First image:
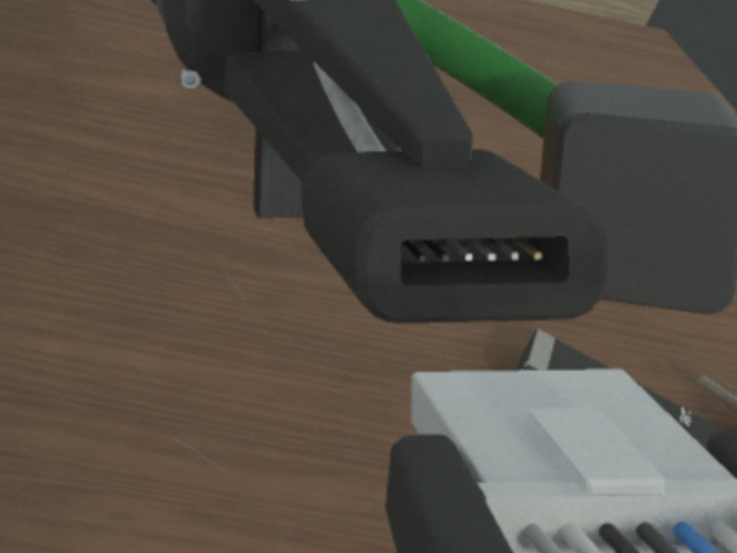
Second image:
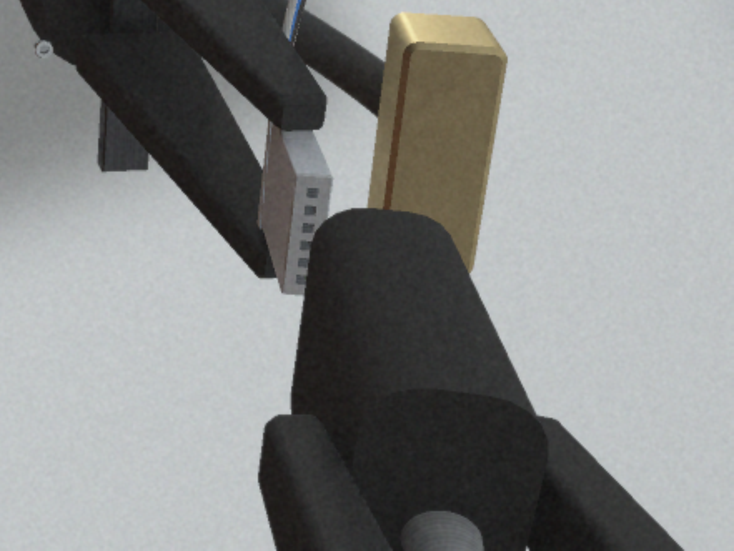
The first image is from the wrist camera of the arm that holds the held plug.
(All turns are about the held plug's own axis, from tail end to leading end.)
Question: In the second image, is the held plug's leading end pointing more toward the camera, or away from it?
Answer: Toward
